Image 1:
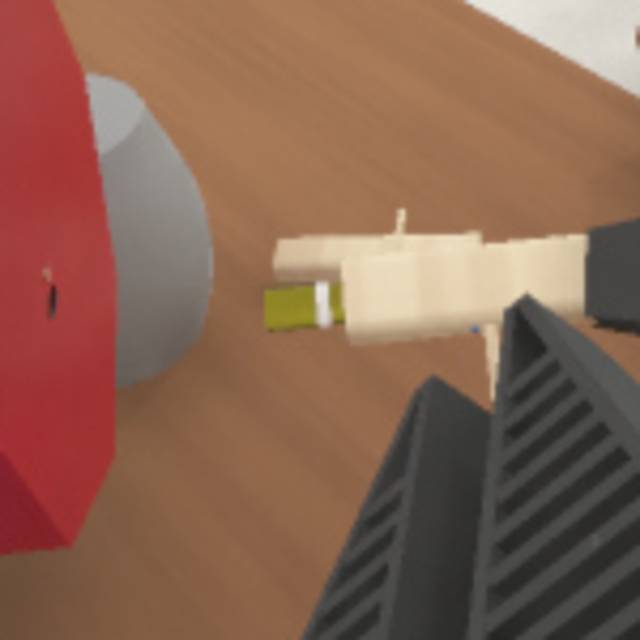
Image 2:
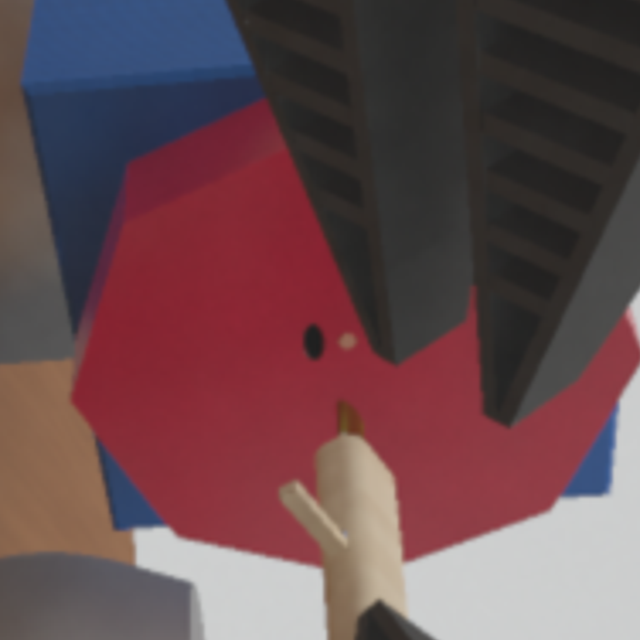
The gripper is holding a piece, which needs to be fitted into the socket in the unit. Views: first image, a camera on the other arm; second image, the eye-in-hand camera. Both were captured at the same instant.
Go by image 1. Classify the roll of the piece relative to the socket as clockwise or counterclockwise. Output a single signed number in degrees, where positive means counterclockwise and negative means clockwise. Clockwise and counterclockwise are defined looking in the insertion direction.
+28
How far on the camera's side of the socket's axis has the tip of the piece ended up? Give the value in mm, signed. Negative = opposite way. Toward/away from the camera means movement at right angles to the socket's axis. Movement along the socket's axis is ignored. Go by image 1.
+10
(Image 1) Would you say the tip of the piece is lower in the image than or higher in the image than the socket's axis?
Lower
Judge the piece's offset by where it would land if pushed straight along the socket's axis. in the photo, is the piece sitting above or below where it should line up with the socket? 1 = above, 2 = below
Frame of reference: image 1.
2
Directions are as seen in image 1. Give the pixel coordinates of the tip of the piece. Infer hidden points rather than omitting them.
(265, 311)
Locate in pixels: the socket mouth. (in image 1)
(52, 302)
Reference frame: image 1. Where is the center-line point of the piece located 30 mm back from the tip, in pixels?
(534, 283)
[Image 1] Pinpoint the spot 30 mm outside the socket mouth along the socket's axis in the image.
(304, 276)
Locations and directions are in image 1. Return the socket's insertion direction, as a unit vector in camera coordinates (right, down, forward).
[-0.99, 0.10, 0.03]
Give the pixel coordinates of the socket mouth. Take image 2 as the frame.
(313, 342)
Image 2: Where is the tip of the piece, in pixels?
(349, 414)
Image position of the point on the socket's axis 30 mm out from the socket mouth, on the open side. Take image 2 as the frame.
(324, 508)
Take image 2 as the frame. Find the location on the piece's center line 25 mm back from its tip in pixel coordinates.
(364, 579)
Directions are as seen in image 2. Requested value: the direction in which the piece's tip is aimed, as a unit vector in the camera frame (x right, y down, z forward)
[-0.02, -0.71, 0.70]
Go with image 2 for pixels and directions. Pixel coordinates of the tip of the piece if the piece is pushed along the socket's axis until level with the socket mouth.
(337, 272)
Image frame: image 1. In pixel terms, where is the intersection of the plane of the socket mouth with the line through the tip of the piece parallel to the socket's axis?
(33, 335)
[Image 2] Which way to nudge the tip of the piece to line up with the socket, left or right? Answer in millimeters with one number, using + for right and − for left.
-4
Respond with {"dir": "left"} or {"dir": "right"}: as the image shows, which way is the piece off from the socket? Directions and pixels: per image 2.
{"dir": "right"}
